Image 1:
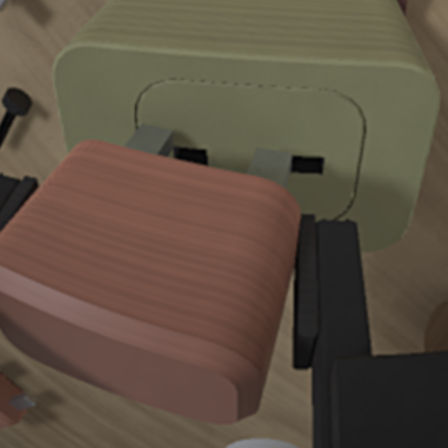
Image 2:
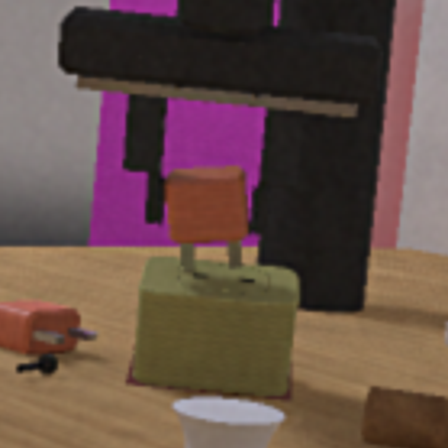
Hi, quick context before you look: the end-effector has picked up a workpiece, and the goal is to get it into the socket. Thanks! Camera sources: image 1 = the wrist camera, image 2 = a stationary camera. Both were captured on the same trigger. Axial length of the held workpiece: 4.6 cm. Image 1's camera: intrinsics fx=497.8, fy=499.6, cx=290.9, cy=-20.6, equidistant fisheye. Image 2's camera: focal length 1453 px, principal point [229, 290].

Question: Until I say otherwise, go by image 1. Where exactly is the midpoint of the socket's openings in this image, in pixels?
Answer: [248, 161]

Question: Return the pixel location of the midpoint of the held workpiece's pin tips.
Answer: [214, 146]

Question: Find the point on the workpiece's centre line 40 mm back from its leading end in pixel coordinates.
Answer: [121, 327]

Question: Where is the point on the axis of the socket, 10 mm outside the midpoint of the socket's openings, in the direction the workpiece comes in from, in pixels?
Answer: [242, 197]

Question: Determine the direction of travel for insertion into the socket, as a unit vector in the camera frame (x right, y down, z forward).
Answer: [0.02, -0.32, 0.95]

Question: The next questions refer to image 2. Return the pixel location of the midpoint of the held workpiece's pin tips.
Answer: [212, 268]

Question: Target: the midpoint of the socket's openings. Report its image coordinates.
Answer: [224, 278]

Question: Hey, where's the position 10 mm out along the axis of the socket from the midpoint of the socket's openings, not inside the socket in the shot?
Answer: [225, 257]

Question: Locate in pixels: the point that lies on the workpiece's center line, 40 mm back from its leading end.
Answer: [206, 186]

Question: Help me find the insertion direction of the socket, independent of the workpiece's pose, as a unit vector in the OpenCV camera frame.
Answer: [-0.09, 0.93, 0.36]

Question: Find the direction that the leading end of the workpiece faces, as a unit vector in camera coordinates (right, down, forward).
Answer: [0.07, 0.93, 0.36]

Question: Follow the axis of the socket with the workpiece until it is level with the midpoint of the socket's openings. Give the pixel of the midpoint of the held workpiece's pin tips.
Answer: [211, 273]

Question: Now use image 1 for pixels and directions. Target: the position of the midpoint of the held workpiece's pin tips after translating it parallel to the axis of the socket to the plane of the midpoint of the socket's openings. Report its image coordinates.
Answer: [216, 138]

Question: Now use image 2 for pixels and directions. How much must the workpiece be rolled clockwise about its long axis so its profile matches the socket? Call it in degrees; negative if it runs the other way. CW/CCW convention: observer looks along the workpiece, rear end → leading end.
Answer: -1

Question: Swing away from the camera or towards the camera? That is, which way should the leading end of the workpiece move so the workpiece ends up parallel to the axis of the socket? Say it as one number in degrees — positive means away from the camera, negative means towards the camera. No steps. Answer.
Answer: 0

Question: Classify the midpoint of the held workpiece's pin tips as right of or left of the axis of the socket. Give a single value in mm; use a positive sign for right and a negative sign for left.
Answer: -5.8

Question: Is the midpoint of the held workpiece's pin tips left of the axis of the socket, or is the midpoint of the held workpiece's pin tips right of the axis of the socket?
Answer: left

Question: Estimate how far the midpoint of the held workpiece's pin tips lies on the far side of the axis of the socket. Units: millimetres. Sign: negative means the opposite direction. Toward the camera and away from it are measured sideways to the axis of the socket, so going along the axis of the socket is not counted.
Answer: 5.0

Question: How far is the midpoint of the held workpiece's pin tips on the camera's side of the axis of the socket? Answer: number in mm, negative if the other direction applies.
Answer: -5.0

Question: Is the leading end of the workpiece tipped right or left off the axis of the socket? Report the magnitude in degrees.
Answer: right, 9°

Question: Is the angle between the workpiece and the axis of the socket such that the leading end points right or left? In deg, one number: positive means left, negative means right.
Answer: -9

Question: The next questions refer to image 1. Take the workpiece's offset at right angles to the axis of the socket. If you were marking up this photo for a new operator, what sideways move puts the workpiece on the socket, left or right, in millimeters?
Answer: Right, 6.5 mm

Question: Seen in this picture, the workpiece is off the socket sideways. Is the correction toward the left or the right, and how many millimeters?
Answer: Toward the right, 6.5 mm

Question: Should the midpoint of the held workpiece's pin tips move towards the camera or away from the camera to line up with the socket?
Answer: away

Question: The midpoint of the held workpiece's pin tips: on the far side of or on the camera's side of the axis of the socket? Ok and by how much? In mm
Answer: camera's side, 4.0 mm
